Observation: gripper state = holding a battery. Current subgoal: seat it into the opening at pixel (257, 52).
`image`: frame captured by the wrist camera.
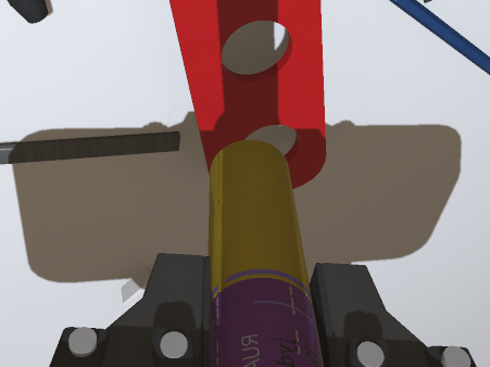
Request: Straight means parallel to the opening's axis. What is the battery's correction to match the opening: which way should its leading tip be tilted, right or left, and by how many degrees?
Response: Left, 8.5 degrees

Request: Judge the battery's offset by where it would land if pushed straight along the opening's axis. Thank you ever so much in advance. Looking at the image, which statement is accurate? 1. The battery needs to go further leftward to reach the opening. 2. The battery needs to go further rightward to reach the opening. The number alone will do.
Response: 2

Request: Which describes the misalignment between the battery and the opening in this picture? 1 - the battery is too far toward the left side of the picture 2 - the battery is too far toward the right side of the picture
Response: 1

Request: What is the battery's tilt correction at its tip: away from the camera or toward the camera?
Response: The tip needs 15.5° toward the camera.

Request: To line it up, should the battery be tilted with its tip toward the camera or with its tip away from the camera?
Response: Tilt it 15.5° with its tip toward the camera.

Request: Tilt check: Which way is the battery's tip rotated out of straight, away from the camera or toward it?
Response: The tip is rotated 15.5° away from the camera.

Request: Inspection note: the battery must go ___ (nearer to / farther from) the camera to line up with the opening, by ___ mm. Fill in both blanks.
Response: Nearer to, 10.8 mm

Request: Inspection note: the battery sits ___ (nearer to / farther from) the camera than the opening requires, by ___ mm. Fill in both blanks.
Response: Farther from, 10.8 mm
